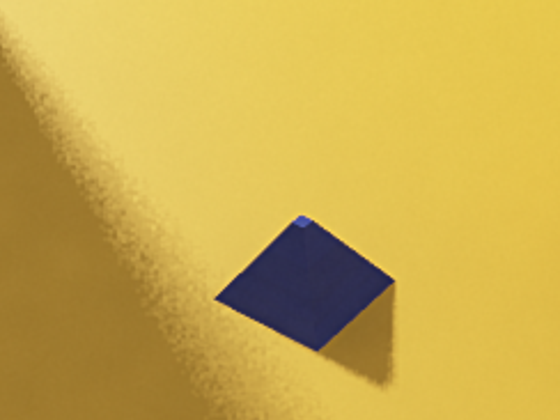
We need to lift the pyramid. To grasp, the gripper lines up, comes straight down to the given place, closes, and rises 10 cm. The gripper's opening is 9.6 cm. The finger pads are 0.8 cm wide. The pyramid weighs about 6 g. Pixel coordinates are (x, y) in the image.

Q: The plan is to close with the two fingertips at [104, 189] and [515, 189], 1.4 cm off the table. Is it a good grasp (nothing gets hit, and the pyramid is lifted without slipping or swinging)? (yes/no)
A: no
